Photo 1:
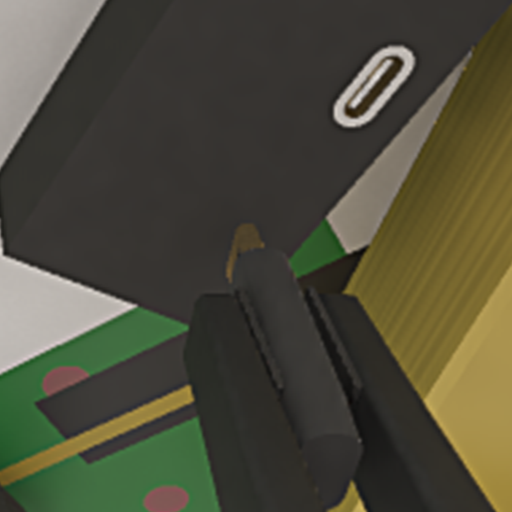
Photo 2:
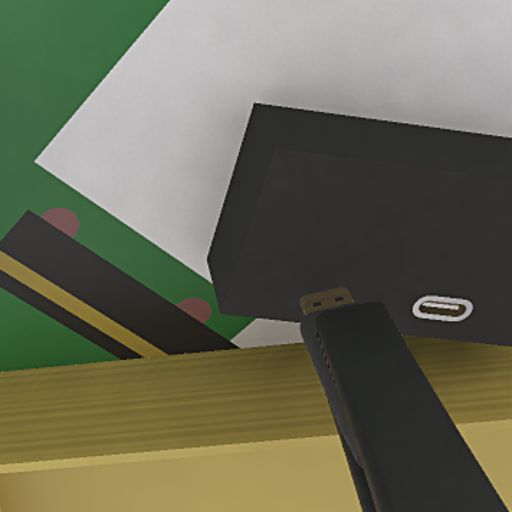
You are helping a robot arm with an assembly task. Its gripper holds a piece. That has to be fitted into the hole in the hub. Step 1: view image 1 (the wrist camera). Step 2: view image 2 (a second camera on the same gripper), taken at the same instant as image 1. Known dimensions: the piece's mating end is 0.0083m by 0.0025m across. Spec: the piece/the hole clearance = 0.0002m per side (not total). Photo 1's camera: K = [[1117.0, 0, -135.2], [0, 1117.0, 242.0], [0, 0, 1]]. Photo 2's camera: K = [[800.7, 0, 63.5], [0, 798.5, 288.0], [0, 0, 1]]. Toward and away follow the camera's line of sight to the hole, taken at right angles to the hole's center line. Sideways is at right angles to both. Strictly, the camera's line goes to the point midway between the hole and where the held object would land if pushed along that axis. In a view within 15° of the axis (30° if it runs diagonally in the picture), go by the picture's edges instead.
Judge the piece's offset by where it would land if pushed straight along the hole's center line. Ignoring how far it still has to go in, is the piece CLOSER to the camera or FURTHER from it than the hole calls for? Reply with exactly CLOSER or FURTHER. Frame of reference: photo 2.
CLOSER
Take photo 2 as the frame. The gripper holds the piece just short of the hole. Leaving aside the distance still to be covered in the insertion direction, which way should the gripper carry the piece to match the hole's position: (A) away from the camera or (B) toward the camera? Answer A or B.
A
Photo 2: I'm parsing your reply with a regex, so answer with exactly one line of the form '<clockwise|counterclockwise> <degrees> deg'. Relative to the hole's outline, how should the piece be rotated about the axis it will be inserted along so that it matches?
clockwise 24 deg
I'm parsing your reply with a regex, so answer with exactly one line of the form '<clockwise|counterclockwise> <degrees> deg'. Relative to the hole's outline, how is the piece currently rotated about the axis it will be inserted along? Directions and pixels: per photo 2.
counterclockwise 24 deg
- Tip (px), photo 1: [241, 249]
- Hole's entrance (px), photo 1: [372, 87]
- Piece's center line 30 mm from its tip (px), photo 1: [305, 425]
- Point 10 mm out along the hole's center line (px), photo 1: [405, 133]
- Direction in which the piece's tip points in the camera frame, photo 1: [0.05, -0.59, 0.81]
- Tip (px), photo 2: [323, 296]
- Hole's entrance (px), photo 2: [442, 308]
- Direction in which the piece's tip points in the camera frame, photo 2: [-0.01, -0.56, 0.83]
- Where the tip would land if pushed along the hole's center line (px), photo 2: [318, 284]
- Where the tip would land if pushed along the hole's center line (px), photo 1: [234, 233]
